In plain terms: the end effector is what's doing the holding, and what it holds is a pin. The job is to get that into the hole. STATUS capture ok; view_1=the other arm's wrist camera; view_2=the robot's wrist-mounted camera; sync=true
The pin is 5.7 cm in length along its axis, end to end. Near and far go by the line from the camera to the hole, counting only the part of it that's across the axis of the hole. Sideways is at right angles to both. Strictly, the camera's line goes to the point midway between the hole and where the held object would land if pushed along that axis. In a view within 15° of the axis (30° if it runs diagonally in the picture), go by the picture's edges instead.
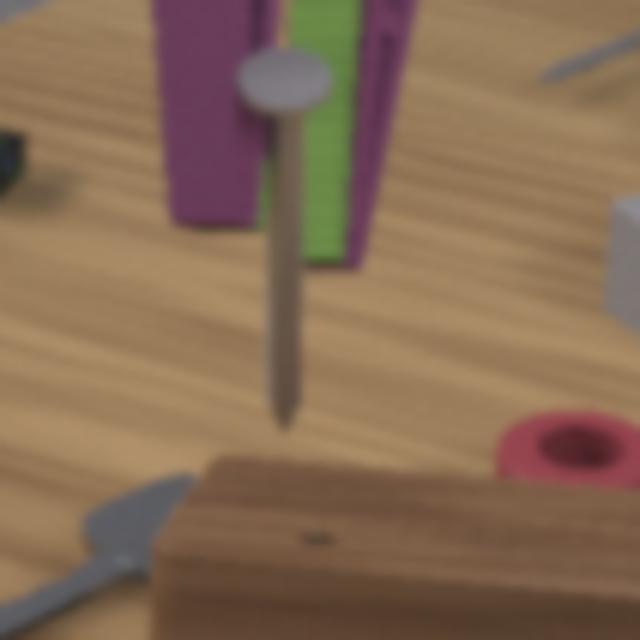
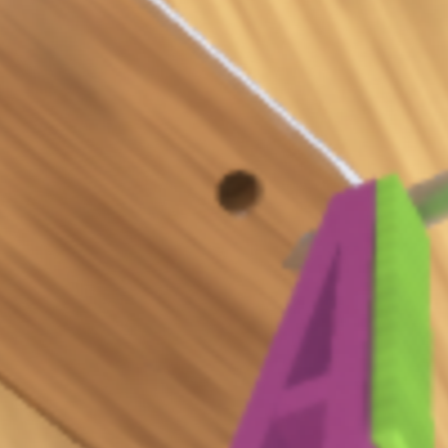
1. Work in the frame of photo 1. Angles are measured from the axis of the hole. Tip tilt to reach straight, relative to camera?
34° toward the camera.
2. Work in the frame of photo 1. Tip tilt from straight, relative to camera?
34° away from the camera.
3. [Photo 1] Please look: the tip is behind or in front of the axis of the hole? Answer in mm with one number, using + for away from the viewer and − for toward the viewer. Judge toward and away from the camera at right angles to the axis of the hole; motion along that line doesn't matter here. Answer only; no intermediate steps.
+2.1
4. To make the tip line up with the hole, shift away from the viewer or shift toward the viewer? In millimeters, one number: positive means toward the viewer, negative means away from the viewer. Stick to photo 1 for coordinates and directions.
+2.1
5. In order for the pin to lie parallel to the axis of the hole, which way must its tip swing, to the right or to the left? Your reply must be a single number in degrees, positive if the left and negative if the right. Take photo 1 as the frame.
+1
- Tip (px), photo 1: (284, 432)
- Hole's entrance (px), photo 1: (319, 537)
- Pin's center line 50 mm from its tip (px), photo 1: (284, 128)
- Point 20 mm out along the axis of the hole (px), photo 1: (328, 378)
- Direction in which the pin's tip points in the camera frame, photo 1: [-0.08, 0.64, 0.76]
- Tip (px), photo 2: (284, 265)
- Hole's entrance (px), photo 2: (238, 192)
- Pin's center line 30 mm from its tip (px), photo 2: (443, 196)
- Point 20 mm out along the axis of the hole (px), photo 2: (271, 247)
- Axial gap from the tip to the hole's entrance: 12.5 mm
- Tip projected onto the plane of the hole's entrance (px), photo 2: (263, 231)
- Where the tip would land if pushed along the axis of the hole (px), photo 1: (280, 529)
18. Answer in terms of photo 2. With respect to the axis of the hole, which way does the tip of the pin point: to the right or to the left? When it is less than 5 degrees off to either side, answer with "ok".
Left
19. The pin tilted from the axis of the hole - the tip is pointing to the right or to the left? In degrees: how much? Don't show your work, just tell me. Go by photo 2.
Left, 31 degrees
